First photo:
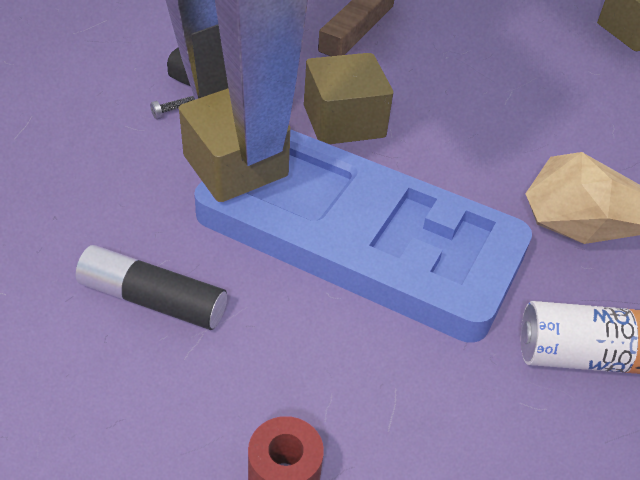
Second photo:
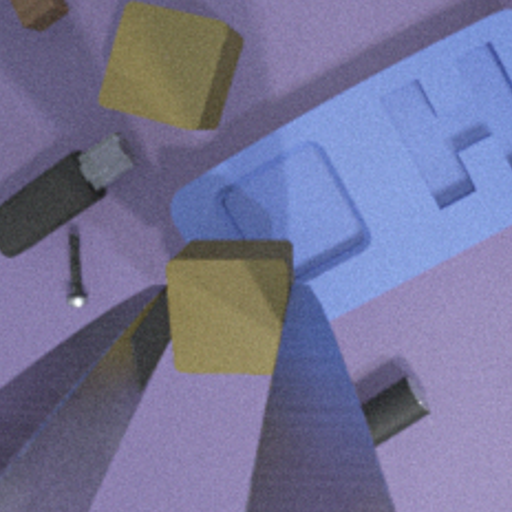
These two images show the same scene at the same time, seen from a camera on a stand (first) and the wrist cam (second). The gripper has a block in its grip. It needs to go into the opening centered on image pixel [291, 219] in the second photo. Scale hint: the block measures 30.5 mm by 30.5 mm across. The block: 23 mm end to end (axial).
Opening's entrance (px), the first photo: [299, 178]
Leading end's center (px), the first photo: [235, 163]
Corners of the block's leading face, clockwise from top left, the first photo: [181, 152], [251, 126], [291, 175], [218, 204]
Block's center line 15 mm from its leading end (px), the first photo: [234, 134]
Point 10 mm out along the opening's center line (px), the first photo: [300, 158]
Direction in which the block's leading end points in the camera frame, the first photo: [-0.06, 0.64, 0.77]
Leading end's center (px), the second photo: [241, 291]
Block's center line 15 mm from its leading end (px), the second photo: [233, 308]
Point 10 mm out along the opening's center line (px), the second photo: [287, 225]
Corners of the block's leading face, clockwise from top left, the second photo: [186, 239], [293, 238], [295, 341], [193, 340]
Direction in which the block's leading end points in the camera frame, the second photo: [0.00, -0.30, 0.95]
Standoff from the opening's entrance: 4.7 mm
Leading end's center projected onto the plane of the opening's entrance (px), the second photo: [244, 287]
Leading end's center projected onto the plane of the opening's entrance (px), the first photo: [235, 173]
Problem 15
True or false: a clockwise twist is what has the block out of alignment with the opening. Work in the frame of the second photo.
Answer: True
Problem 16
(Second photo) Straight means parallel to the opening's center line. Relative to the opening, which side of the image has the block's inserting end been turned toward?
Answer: Left
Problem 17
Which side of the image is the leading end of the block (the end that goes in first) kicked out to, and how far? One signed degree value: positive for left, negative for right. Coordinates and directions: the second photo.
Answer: 3°
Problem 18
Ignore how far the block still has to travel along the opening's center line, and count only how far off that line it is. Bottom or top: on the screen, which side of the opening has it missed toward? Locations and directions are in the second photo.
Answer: bottom
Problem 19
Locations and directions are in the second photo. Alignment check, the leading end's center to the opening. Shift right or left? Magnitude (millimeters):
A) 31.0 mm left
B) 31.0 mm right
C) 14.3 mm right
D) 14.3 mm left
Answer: C
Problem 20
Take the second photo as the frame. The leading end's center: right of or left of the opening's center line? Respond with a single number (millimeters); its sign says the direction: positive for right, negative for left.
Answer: -14.3
